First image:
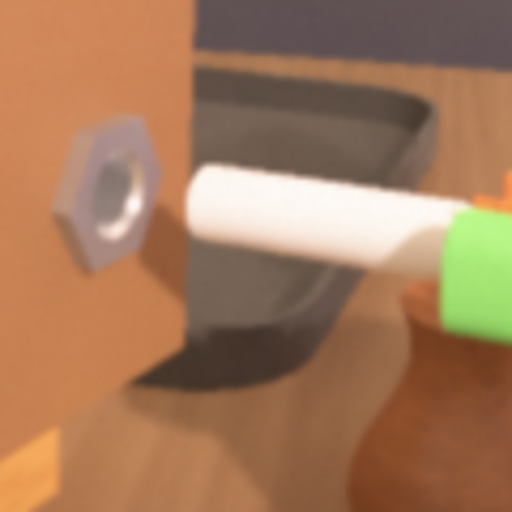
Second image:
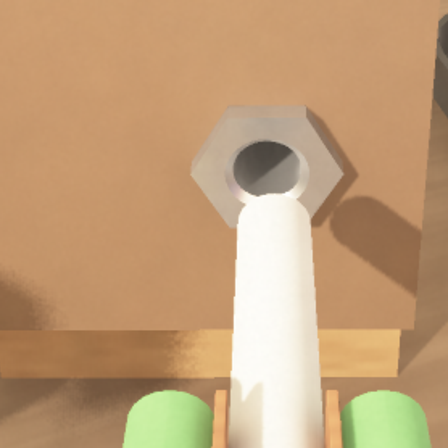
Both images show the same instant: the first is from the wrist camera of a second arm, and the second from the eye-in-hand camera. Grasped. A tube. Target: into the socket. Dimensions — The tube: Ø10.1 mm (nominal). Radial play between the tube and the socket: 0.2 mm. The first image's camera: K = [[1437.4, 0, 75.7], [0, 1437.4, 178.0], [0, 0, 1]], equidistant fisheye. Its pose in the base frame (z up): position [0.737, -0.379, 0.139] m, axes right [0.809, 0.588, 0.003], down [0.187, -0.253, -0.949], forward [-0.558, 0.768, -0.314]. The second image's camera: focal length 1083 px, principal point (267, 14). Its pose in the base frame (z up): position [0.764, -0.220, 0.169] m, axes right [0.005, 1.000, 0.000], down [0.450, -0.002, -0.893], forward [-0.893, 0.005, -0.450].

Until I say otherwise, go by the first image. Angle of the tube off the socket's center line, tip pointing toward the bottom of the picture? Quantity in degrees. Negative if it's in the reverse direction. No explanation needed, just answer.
+3.1
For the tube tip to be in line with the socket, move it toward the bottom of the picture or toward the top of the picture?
Down
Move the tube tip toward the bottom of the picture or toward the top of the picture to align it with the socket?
Down
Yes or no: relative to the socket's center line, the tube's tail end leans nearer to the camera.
Yes
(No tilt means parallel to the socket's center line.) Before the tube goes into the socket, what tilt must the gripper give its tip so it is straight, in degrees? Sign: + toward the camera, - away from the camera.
+1.6°
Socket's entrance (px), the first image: (118, 194)
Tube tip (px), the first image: (206, 202)
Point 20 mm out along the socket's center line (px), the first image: (240, 222)
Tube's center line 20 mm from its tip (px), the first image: (337, 223)
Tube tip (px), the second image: (274, 224)
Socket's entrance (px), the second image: (267, 174)
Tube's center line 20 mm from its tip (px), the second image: (275, 318)
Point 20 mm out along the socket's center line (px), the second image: (267, 260)
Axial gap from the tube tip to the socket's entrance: 14.0 mm
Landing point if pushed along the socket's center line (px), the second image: (273, 166)
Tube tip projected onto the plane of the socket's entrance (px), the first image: (122, 183)
